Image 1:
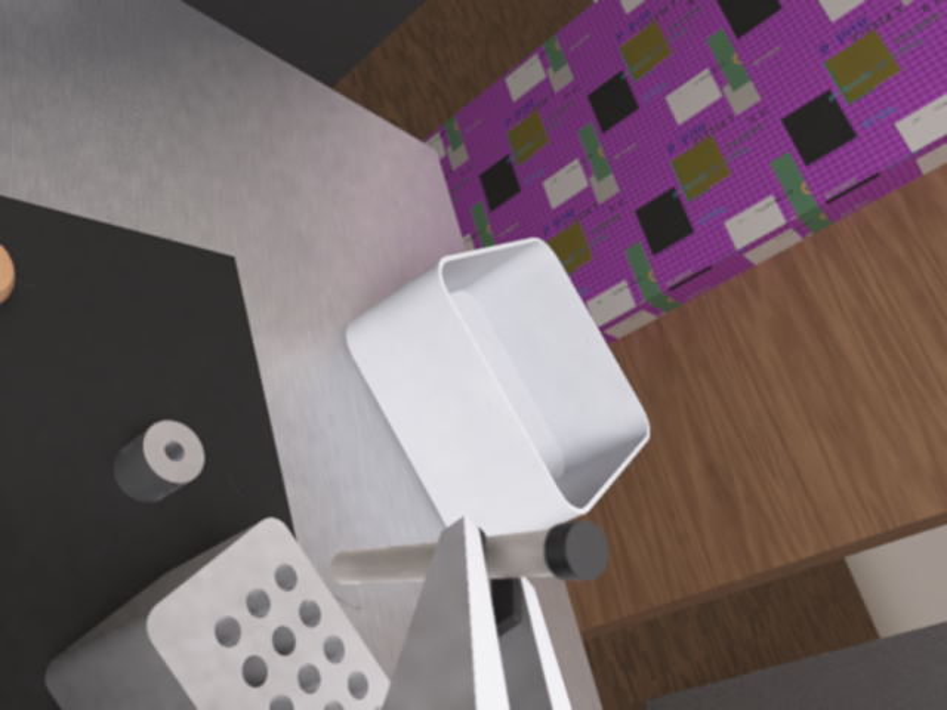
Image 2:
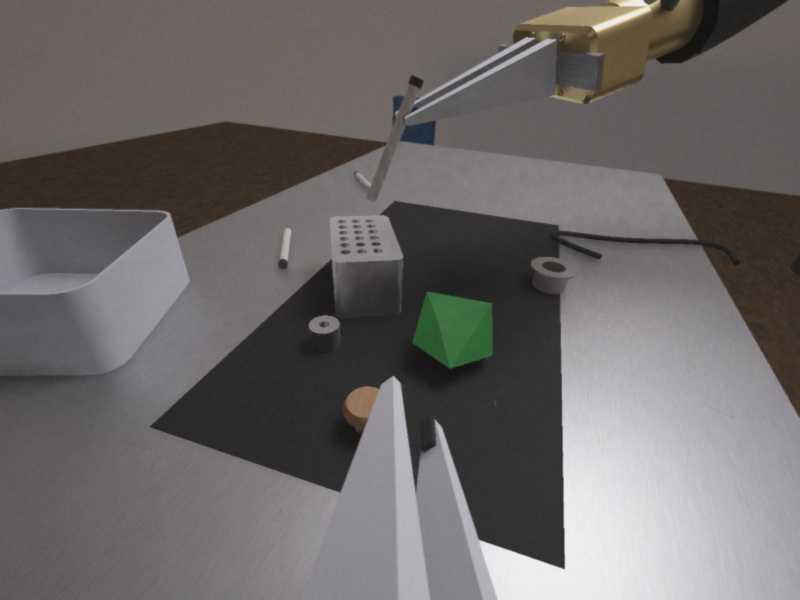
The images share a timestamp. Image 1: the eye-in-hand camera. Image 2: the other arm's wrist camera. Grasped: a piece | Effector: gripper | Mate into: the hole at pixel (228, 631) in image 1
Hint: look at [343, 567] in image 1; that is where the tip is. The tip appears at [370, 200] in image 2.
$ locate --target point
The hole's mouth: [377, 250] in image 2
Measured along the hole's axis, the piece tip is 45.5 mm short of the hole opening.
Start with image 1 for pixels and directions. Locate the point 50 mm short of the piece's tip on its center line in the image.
[449, 559]
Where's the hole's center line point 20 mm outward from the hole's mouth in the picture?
[271, 611]
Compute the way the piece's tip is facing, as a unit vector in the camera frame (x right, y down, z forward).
[-0.58, 0.24, 0.78]
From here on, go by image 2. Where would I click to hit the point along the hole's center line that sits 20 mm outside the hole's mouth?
[377, 229]
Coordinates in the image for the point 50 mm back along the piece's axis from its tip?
[394, 137]
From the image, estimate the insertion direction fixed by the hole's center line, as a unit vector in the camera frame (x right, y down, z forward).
[-0.04, 0.84, 0.55]
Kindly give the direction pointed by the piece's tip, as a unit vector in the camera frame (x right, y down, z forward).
[-0.39, 0.83, 0.39]
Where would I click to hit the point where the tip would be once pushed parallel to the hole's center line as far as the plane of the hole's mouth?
[371, 251]
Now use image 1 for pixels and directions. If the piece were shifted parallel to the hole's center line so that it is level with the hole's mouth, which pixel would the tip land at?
[239, 615]
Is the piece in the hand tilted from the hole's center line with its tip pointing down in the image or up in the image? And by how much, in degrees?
up, 9°
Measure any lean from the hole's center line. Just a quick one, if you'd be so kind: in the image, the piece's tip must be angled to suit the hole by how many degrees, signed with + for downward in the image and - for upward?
+9°
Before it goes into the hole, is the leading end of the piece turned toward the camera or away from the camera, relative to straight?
away
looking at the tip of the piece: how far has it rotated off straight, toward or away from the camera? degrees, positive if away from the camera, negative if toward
+20°
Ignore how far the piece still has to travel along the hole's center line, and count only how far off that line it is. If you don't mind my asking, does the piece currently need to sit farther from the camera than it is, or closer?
closer
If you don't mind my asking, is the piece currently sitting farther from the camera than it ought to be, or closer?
farther
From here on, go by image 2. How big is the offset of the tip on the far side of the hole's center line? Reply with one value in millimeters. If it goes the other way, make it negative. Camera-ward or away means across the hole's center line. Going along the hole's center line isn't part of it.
-2
